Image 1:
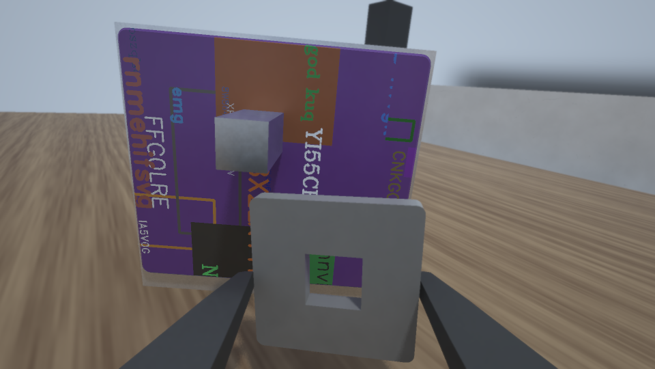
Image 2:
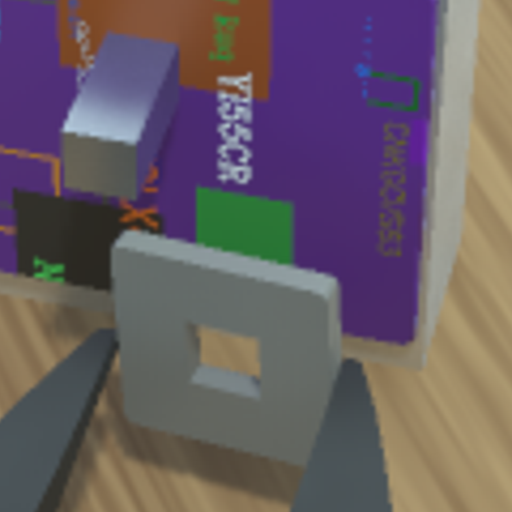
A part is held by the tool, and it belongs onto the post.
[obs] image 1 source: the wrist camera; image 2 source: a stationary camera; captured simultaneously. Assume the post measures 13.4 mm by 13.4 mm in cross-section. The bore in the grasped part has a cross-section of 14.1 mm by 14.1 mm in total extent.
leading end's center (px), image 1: [335, 271]
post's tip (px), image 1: [241, 146]
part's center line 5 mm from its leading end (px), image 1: [333, 281]
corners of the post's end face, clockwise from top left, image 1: [214, 117], [268, 121], [267, 173], [215, 169]
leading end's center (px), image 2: [235, 341]
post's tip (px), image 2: [99, 165]
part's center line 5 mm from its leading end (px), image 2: [223, 359]
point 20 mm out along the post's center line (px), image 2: [66, 241]
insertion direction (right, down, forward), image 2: [0.21, -0.62, 0.75]
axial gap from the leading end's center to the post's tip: 7.2 mm
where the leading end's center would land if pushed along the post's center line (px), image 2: [245, 314]
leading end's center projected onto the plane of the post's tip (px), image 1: [335, 257]

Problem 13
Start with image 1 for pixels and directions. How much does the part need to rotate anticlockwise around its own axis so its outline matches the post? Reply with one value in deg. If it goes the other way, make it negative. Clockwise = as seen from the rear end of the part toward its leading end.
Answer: -4.7

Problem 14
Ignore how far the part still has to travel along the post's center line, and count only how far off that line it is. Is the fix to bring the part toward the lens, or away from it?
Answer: Toward the lens, 22.9 mm.

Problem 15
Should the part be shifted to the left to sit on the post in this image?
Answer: Yes

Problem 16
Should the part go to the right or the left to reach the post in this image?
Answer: The left

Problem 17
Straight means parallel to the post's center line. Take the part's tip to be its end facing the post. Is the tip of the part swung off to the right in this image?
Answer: Yes.
